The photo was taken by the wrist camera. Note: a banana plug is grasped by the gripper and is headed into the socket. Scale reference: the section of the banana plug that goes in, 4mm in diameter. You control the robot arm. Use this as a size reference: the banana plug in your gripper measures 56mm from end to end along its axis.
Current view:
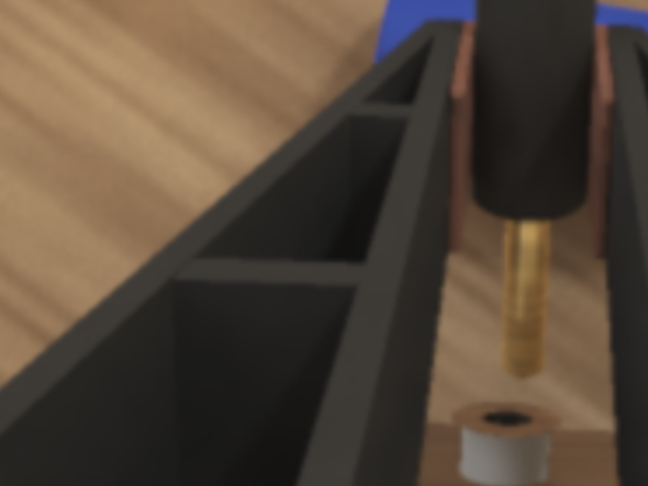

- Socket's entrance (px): (507,418)
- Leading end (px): (522,369)
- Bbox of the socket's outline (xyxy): [481, 411, 532, 426]
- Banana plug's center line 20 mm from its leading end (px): (529,171)
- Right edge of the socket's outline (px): (532,419)
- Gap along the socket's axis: 3.4 mm
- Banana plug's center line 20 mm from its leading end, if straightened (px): (533,149)
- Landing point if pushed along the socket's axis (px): (520,407)
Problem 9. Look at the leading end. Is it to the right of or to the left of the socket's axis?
Right
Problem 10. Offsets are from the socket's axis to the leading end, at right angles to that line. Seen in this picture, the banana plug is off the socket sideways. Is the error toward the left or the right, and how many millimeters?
Toward the right, 1.2 mm
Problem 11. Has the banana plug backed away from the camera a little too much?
Yes
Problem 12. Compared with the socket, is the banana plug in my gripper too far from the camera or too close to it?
It's too far from the camera.
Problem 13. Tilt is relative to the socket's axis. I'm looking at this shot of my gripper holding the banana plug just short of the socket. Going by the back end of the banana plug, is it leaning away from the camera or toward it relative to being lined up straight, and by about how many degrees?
Toward the camera, 20.8°
